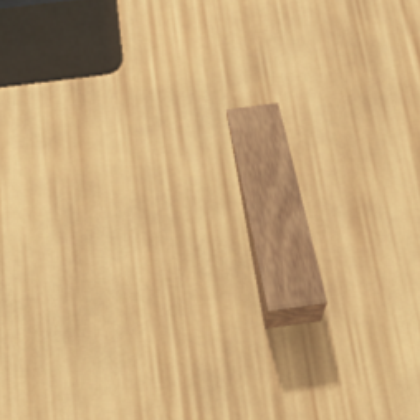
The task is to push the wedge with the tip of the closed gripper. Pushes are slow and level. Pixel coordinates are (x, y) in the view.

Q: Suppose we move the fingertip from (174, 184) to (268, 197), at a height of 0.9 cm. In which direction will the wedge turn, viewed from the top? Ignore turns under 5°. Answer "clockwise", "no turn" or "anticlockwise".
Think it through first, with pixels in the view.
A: In the view, it goes mostly right.
The center of mass is at (278, 234).
The push's line passes above the center of mass.
Pushing right, above the center of mass, turns it clockwise.
Answer: clockwise
